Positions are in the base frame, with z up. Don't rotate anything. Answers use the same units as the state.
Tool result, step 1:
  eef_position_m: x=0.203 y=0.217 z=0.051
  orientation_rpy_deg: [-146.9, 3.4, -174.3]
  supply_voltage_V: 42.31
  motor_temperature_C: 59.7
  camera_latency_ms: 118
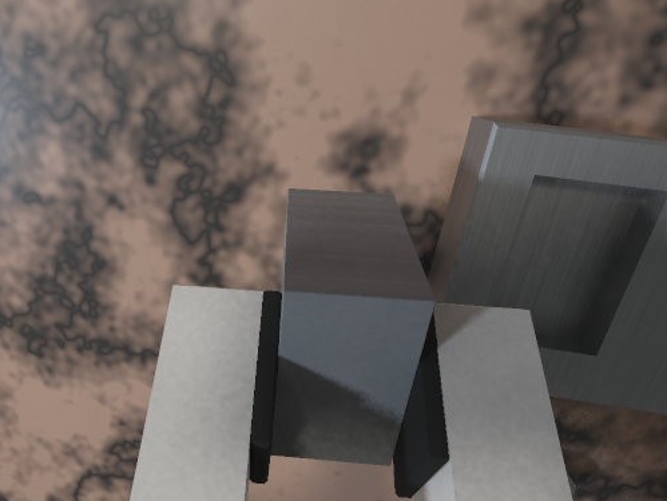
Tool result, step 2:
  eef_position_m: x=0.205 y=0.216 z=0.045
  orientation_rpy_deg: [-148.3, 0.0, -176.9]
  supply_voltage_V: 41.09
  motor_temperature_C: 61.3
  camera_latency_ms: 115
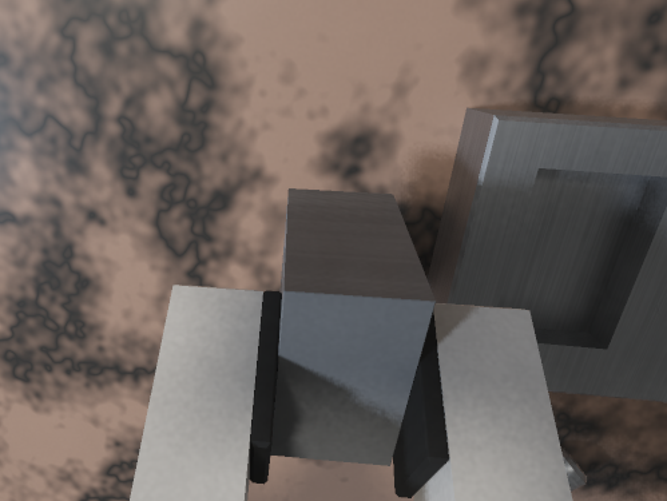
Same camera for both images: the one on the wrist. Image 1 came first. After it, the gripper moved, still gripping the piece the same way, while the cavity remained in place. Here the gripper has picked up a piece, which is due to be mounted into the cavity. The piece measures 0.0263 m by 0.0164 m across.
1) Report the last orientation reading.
[-148.3, 0.0, -176.9]
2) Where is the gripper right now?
x=0.205 y=0.216 z=0.045
